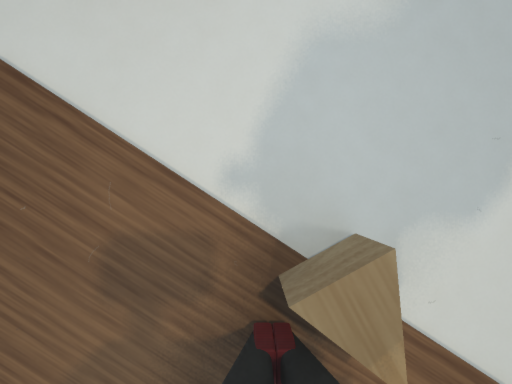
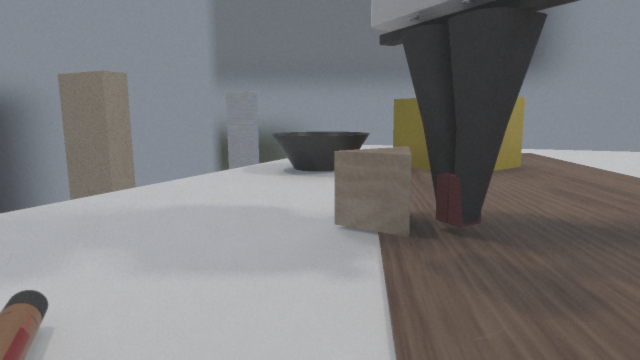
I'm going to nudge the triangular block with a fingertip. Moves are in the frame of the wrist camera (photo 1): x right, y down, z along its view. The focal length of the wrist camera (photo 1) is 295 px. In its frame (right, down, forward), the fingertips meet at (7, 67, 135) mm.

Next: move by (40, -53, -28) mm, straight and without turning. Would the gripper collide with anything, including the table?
Yes

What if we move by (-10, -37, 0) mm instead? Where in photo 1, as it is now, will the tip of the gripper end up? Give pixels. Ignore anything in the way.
(249, 258)
